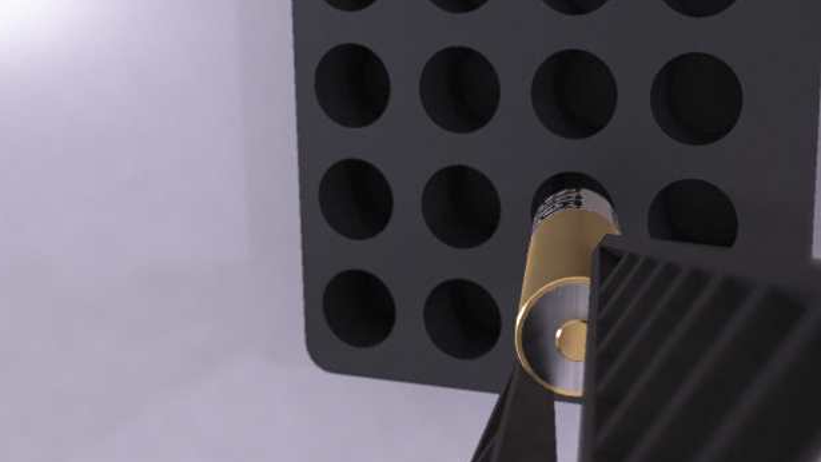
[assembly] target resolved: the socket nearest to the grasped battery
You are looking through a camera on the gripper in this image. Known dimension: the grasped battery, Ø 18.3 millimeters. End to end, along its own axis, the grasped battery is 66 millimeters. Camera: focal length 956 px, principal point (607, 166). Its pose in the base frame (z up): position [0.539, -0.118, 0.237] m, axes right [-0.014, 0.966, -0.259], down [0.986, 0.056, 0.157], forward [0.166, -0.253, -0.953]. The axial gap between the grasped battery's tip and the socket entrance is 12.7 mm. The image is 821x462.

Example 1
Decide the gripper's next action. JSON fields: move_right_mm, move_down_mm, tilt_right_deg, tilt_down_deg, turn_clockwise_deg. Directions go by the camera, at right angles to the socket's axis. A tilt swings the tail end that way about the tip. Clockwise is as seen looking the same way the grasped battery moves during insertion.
{"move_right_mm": -4.6, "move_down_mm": -0.3, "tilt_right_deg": -17, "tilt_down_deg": -1, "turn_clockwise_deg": 0}
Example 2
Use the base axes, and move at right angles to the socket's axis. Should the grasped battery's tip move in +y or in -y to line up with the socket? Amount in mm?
4.6 mm -y
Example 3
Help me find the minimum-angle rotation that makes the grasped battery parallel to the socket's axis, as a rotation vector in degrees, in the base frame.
[17, -1, 0]
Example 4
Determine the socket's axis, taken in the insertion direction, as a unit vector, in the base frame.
[0.00, 0.00, -1.00]
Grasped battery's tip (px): (576, 230)
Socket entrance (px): (572, 215)
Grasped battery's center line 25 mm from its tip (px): (576, 262)
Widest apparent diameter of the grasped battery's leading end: 86 px
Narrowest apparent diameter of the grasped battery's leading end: 83 px
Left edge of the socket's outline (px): (530, 212)
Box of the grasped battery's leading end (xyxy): [533, 188, 618, 271]
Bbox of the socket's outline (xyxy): [531, 171, 615, 258]
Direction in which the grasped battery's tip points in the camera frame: [-0.04, -0.18, 0.98]
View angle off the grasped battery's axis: 13.9°
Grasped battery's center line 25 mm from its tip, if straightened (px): (537, 259)
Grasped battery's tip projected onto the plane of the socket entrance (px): (592, 217)
